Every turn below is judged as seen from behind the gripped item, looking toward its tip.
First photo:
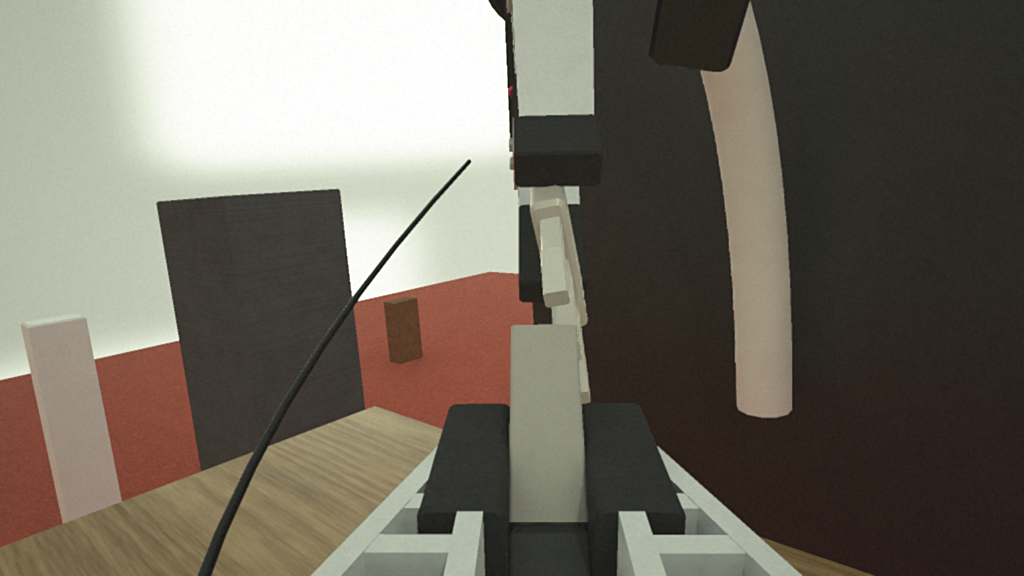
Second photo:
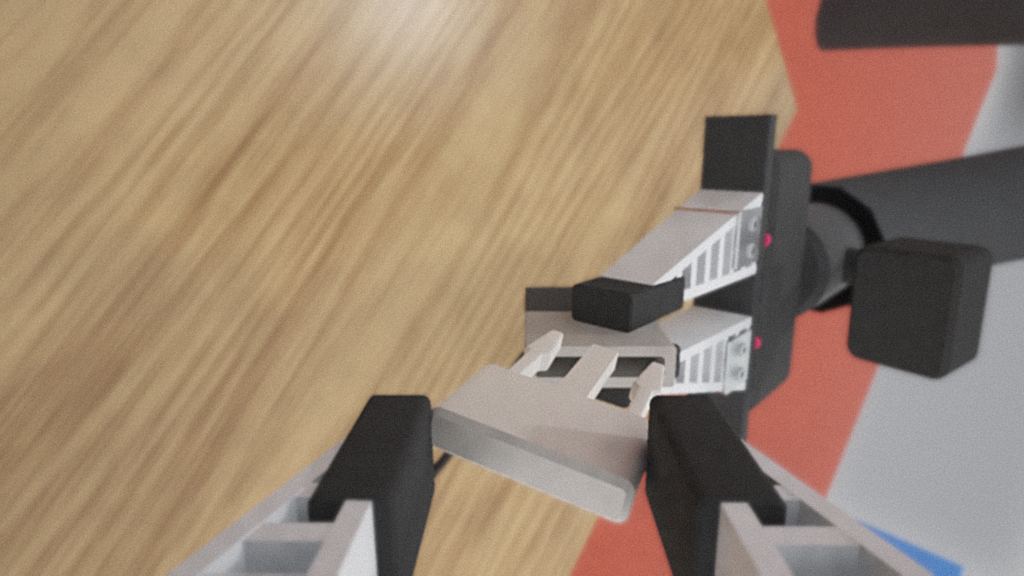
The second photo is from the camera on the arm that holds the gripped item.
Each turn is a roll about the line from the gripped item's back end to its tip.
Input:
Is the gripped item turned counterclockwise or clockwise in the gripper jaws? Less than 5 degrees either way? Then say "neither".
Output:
Clockwise
